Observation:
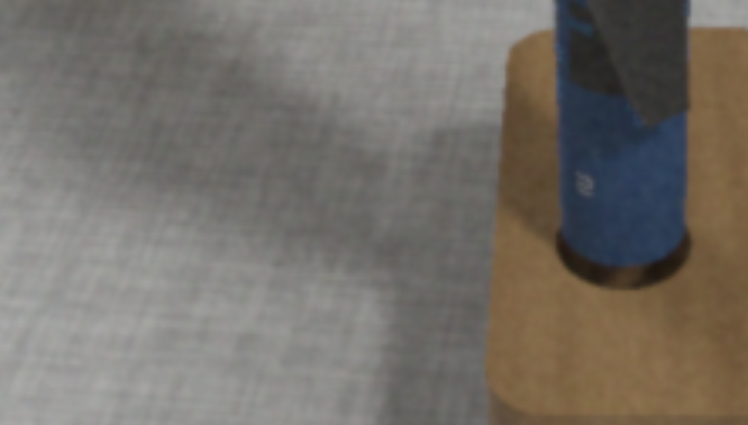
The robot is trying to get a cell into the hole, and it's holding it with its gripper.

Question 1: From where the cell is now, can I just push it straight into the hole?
Yes. It's lined up and straight, so guide it straight in.
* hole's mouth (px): (623, 242)
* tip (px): (623, 224)
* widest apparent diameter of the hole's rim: 136 px
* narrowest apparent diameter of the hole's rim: 94 px
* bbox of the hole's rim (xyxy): [555, 196, 691, 290]
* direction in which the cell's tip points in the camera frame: [0.03, 0.81, 0.59]
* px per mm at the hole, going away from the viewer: 4.7
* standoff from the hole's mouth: 4 mm
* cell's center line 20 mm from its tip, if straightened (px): (622, 118)
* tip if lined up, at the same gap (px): (623, 224)
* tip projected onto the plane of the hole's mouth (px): (623, 242)
